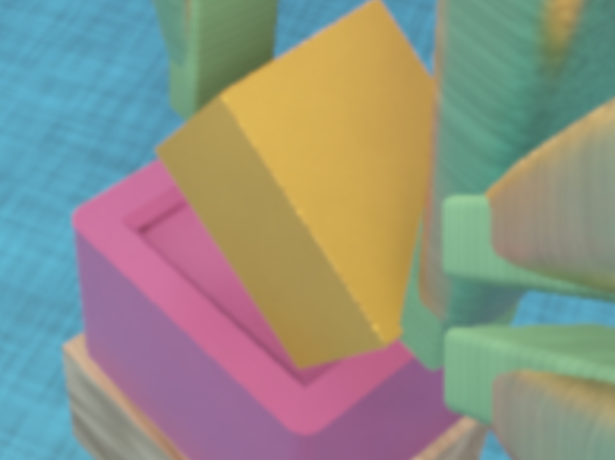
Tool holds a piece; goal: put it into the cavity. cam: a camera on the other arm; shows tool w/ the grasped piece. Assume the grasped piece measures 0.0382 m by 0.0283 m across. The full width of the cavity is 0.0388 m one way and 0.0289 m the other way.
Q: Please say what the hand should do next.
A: Swing the piece's top 23 degrees to the left and 26 degrees away from the viewer, pivoting on its bottom. Shift the piece 1.2 mm to the left and 2.6 mm away from the viewer. Then slide it straight in.
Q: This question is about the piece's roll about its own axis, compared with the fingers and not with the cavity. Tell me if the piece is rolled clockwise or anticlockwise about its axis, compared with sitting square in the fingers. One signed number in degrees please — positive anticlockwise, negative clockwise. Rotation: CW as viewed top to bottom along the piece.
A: +7
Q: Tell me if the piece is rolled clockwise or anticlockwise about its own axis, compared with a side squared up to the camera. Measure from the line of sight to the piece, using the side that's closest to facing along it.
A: anticlockwise
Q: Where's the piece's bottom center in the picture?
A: (296, 210)
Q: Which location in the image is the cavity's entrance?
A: (285, 245)
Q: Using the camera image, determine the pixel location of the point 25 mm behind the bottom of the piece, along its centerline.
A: (375, 169)
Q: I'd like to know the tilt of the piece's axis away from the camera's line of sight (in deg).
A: 28 degrees
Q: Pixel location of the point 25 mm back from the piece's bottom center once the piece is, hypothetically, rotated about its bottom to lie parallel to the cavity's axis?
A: (307, 87)
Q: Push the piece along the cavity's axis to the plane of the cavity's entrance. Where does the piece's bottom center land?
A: (292, 258)
